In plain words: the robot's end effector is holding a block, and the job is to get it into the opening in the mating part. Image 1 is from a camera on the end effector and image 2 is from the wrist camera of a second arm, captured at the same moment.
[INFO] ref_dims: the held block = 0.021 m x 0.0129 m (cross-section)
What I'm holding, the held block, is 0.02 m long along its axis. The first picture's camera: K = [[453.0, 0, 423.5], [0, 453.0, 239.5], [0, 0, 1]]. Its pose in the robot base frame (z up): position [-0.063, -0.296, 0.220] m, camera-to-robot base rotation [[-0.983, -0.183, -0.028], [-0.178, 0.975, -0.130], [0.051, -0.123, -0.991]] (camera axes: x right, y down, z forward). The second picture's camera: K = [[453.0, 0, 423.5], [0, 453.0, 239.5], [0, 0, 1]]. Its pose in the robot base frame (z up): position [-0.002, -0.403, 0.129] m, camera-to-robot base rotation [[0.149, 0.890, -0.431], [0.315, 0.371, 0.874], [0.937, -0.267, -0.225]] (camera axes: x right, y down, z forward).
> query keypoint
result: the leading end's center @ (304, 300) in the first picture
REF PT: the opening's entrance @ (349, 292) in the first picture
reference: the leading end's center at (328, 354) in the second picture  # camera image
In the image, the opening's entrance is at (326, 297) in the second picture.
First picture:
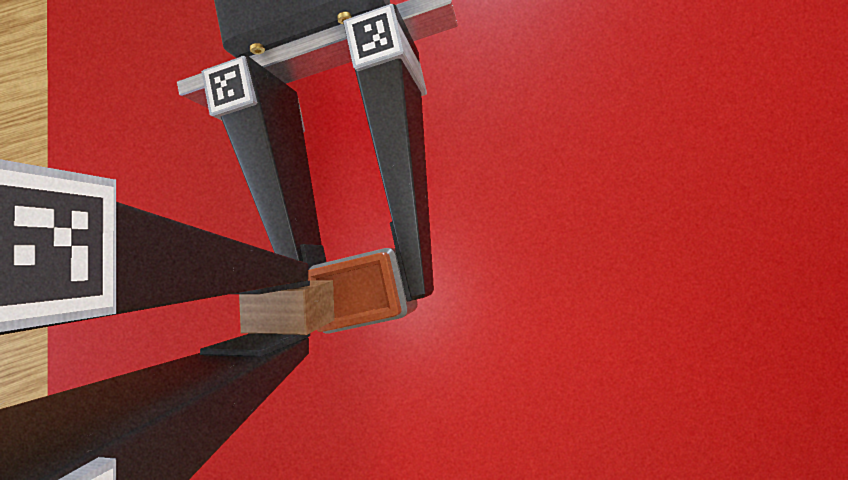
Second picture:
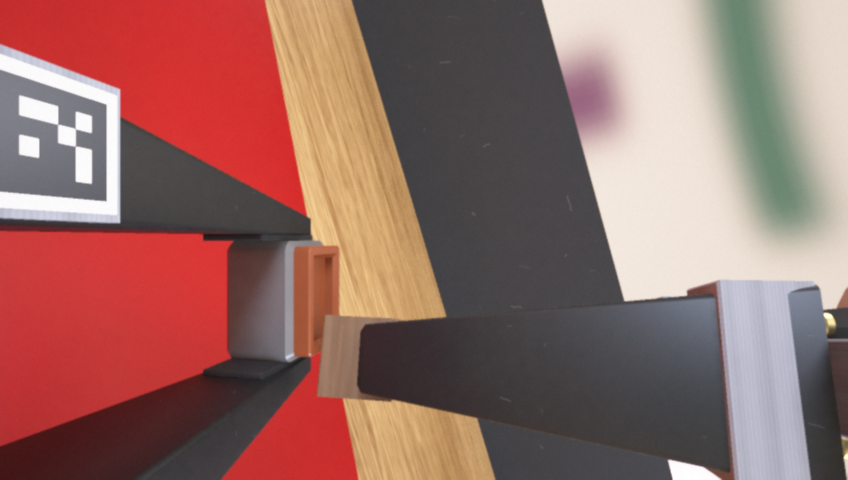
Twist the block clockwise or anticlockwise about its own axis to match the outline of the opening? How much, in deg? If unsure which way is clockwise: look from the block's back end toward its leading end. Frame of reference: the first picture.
Anticlockwise, 12°
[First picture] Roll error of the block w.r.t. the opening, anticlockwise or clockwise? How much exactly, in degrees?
Clockwise, 12°
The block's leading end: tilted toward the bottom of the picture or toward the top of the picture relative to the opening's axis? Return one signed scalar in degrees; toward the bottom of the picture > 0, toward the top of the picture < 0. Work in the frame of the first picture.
-3
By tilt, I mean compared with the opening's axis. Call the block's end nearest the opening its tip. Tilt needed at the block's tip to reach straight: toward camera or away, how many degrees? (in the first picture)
Away, 2°
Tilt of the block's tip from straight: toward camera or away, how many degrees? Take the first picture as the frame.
Toward, 2°
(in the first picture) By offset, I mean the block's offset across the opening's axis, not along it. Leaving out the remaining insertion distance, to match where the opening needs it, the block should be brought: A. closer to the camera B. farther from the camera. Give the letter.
A
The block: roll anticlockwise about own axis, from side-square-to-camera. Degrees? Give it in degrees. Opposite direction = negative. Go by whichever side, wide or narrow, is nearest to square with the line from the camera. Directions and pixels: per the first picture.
-19
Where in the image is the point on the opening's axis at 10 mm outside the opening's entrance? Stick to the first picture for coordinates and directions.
(337, 295)
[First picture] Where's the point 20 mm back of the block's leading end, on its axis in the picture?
(271, 311)
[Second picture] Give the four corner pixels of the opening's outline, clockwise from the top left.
(315, 259), (335, 257), (335, 332), (315, 342)
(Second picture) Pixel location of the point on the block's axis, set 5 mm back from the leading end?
(345, 355)
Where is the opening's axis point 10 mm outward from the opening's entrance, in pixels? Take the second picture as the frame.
(360, 298)
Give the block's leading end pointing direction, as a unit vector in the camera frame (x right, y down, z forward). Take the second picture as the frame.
[-0.99, -0.03, 0.13]
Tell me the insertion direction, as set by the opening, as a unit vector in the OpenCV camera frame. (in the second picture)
[-0.98, 0.00, 0.19]
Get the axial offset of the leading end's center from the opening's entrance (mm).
1.0 mm
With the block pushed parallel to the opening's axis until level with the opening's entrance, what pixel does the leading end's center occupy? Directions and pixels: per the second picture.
(324, 353)
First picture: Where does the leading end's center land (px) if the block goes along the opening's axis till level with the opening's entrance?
(305, 299)
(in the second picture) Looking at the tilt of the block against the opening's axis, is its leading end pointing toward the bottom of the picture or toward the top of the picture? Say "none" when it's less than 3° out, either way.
none
